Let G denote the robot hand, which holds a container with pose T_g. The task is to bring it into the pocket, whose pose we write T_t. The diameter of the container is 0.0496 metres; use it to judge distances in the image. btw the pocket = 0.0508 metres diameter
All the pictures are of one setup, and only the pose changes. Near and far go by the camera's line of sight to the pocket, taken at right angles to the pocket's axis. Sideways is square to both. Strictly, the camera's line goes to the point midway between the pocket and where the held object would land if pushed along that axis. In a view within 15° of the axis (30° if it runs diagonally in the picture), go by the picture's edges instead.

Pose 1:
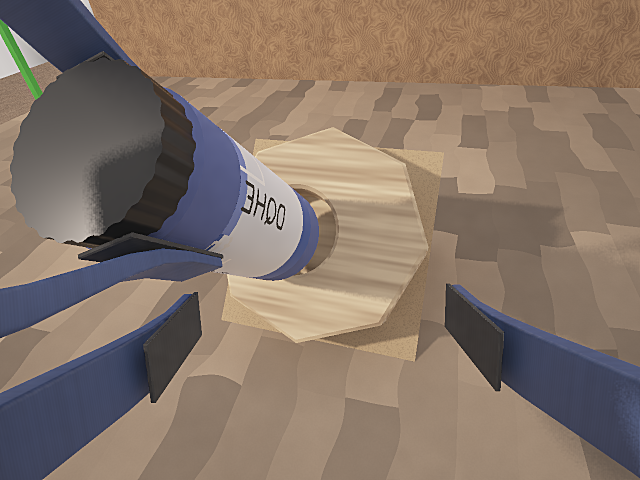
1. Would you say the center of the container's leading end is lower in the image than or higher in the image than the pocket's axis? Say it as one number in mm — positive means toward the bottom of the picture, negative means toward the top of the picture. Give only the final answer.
+5.7
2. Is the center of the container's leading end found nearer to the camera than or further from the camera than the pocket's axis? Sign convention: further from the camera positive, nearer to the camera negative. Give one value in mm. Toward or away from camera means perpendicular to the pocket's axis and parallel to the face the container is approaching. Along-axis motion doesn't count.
+2.4
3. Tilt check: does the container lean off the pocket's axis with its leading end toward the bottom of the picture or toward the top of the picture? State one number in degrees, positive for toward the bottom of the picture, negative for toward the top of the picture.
+1
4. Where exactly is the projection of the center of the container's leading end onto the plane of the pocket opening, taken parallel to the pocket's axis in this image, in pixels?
(284, 238)

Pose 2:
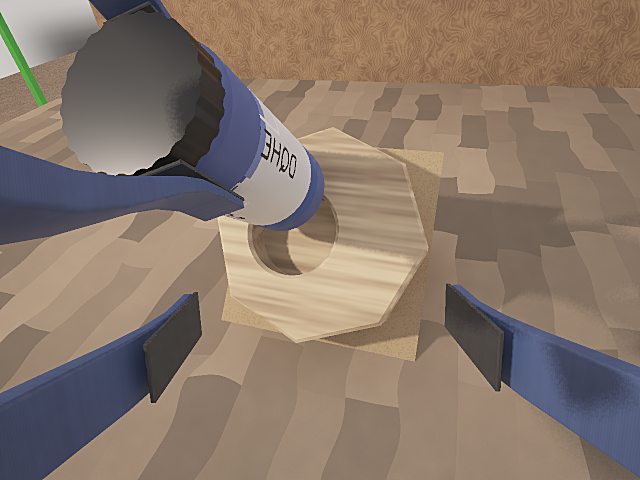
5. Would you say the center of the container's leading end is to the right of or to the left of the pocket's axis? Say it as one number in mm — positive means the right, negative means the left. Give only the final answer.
-4.4
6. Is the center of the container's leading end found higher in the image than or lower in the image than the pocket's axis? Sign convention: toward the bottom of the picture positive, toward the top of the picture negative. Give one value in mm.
-24.3
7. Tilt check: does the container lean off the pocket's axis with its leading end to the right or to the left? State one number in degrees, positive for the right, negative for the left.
+2
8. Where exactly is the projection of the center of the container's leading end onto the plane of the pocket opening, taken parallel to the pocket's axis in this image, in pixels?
(284, 189)

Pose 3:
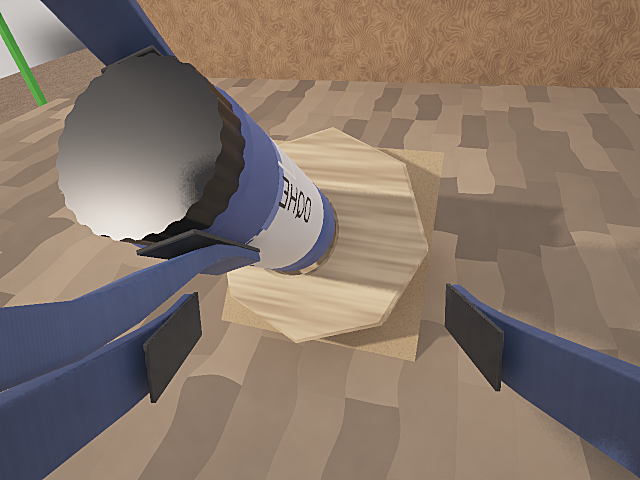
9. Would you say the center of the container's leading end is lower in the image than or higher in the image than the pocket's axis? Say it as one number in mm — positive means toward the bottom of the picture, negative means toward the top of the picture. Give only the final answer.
-2.1
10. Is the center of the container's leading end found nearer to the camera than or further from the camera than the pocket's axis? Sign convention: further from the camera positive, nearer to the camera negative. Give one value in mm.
-1.9
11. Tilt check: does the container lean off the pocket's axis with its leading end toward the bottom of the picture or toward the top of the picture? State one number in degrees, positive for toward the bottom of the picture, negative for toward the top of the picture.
0
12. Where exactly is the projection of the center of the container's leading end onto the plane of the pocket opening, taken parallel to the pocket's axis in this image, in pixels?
(296, 228)

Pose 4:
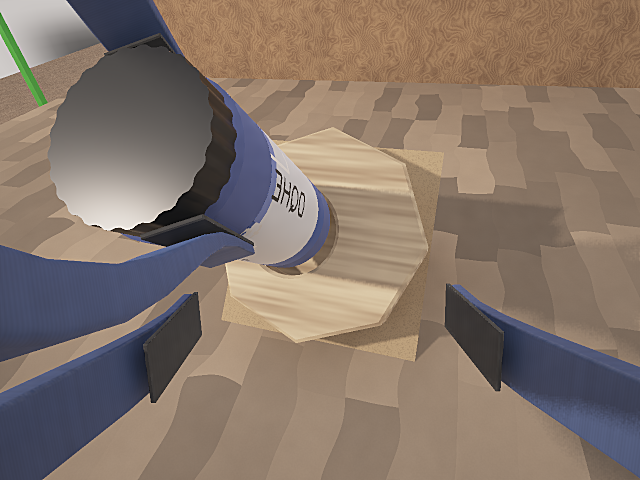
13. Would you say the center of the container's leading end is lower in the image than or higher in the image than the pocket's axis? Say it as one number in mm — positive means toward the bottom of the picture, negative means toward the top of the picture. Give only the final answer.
-2.7
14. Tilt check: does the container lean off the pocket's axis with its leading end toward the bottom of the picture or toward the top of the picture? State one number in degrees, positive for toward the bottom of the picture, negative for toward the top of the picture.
0
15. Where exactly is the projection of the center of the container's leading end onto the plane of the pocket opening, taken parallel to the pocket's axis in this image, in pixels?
(292, 225)

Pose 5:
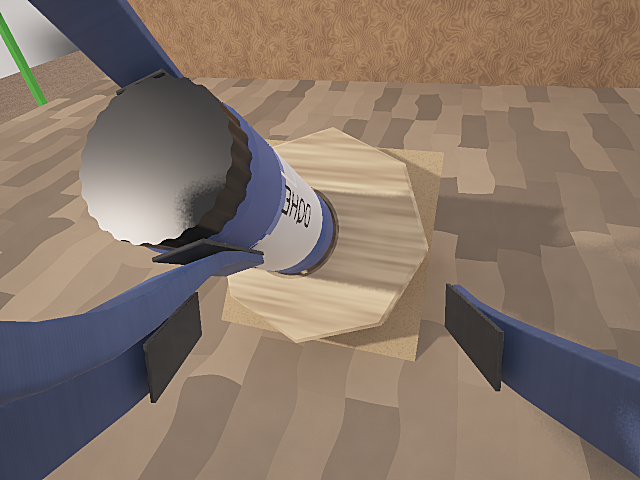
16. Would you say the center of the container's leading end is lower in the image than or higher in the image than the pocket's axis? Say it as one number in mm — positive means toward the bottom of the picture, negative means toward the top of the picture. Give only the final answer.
-0.2
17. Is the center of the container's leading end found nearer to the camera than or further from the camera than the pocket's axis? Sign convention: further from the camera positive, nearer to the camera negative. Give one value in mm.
+0.5
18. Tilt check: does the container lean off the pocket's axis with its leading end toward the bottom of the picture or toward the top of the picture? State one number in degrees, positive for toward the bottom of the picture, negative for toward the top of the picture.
0
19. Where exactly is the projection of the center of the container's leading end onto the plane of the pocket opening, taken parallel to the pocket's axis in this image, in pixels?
(291, 229)

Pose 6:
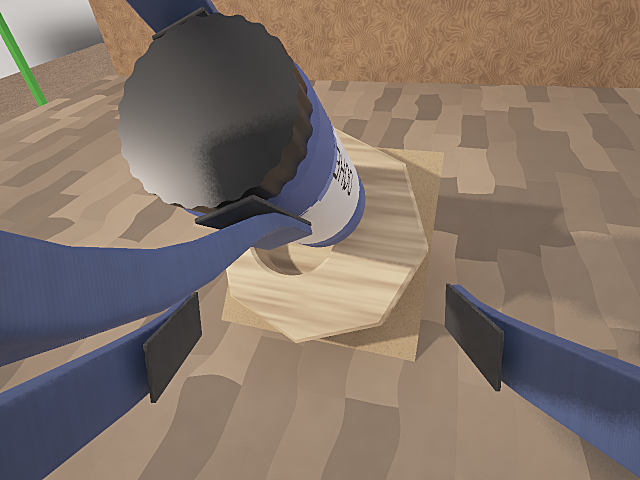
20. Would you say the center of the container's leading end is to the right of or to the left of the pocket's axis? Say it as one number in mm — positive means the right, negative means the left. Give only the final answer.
+18.9
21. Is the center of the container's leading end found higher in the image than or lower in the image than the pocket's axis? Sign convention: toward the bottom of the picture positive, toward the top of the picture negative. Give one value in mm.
-13.5
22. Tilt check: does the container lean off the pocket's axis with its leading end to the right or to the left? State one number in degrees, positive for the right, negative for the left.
-1
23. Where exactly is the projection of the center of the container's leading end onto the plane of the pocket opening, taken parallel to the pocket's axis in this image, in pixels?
(323, 205)

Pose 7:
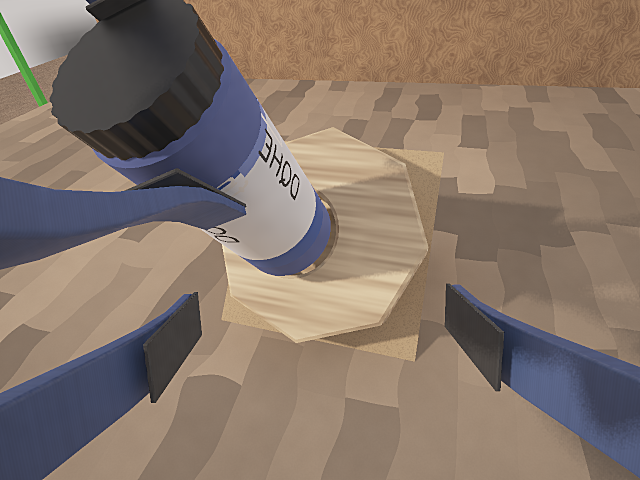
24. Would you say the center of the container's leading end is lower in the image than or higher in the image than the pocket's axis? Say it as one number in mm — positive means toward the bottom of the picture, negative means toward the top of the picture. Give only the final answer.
+2.3
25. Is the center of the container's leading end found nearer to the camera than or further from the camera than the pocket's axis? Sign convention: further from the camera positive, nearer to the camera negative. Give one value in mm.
-2.3
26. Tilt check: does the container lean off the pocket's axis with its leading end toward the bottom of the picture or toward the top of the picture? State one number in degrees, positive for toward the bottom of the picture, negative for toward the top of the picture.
+11
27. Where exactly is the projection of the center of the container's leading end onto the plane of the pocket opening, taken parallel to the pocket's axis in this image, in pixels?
(293, 235)

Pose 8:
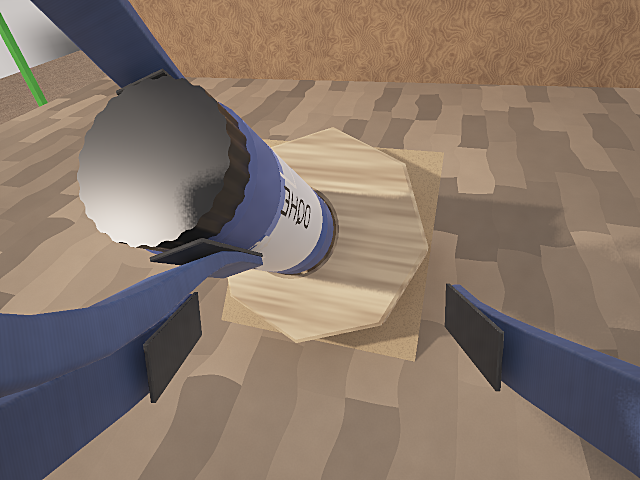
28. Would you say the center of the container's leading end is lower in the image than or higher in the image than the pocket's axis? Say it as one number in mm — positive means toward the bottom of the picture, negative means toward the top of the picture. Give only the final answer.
0.0
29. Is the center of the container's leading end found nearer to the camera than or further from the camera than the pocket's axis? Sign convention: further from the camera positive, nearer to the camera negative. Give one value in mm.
0.0
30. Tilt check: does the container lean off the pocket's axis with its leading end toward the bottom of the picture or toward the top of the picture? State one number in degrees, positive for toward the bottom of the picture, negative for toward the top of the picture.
0
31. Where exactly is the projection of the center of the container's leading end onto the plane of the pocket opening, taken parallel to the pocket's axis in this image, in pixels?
(291, 230)
